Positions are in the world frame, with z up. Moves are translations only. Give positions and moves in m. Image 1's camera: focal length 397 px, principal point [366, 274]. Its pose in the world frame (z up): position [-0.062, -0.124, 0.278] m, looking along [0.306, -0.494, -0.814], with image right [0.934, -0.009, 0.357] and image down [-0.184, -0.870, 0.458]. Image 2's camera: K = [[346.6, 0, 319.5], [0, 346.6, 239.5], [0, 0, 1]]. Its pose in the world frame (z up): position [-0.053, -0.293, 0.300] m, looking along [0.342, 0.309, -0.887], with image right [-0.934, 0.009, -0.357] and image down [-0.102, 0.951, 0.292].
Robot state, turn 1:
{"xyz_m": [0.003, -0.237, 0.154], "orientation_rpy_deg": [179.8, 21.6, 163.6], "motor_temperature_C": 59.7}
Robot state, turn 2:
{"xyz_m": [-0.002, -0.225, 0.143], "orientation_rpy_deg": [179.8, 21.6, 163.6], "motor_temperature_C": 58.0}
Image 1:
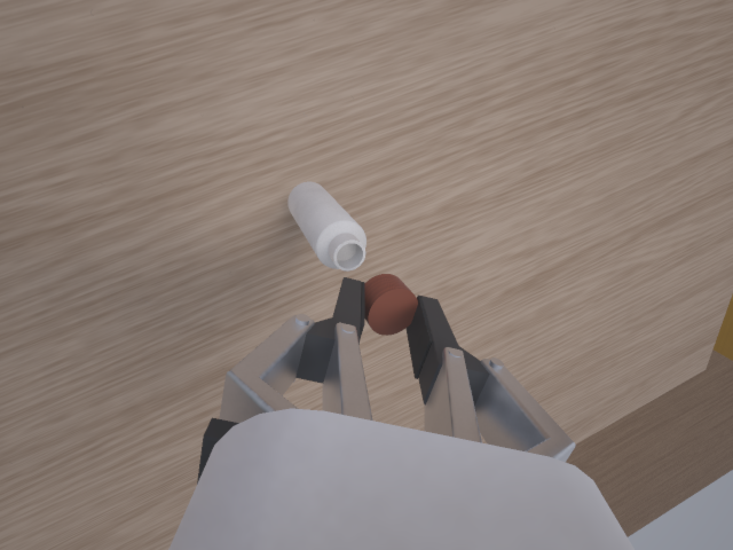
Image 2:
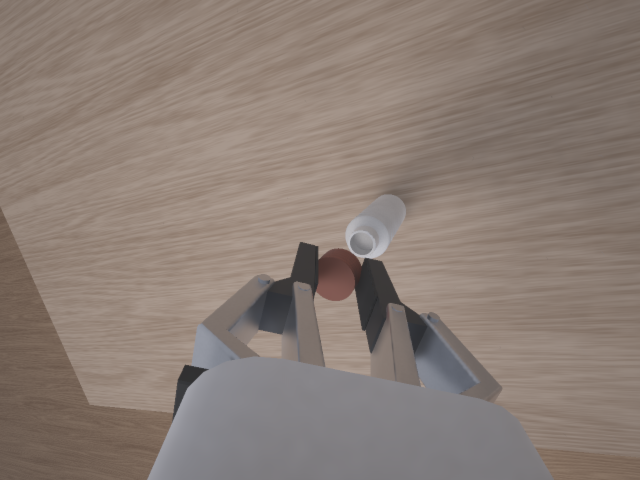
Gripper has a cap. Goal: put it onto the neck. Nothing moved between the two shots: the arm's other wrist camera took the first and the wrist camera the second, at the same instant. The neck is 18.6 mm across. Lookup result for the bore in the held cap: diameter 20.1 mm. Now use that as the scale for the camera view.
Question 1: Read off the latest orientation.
[179.8, 21.6, 163.6]
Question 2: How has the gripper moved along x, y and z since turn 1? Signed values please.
[-0.005, 0.012, -0.011]
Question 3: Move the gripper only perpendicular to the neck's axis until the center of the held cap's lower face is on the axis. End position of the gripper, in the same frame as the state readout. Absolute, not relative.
[-0.002, -0.225, 0.143]
